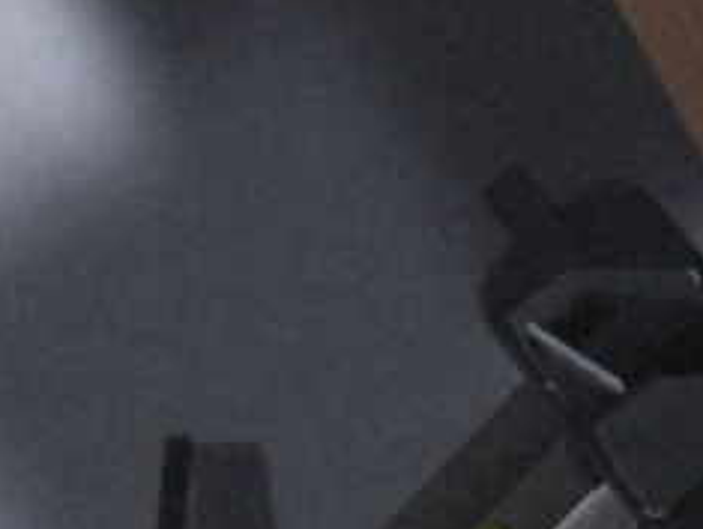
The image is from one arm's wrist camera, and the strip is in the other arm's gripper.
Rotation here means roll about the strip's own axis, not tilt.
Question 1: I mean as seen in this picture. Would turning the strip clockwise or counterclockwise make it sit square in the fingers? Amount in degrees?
Clockwise, 18.6°
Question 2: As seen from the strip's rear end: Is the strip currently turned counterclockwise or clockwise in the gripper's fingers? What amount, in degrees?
Clockwise, 18.6°
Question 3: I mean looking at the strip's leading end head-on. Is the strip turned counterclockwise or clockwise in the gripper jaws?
Counterclockwise
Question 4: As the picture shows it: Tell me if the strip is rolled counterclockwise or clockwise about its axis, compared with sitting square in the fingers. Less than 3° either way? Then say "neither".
Counterclockwise
